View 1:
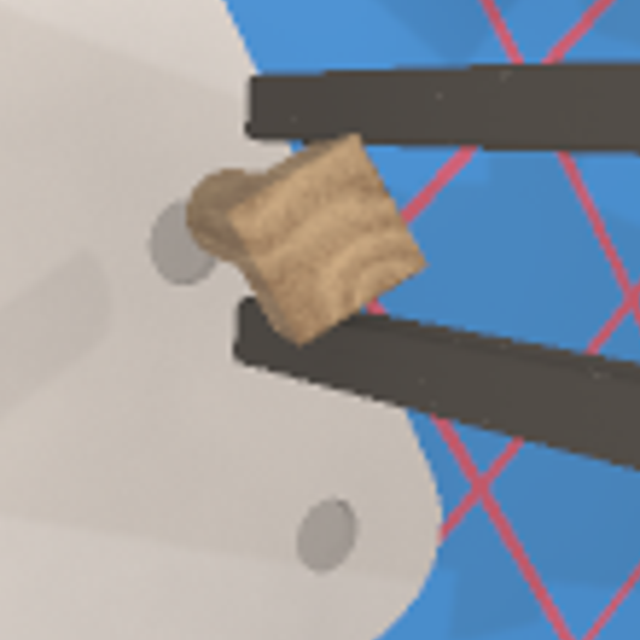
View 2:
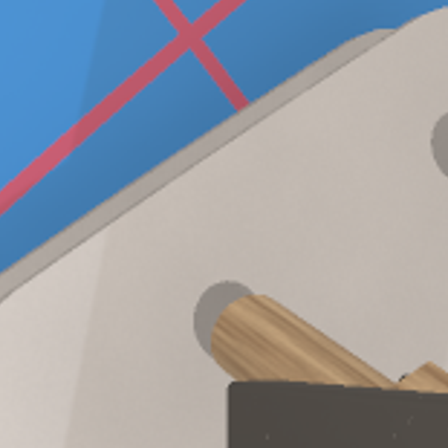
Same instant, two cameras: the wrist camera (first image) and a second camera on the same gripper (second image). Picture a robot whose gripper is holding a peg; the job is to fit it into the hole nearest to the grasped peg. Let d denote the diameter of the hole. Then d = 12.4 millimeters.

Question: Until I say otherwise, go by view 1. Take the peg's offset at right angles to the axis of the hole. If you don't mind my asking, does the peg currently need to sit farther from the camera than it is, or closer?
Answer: farther
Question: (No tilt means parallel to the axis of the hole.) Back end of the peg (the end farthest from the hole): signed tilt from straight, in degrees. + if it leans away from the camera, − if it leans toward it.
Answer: -22°
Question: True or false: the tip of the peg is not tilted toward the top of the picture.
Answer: False
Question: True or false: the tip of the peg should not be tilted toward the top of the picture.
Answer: True
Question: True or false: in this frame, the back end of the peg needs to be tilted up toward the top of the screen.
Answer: True
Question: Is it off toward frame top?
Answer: Yes
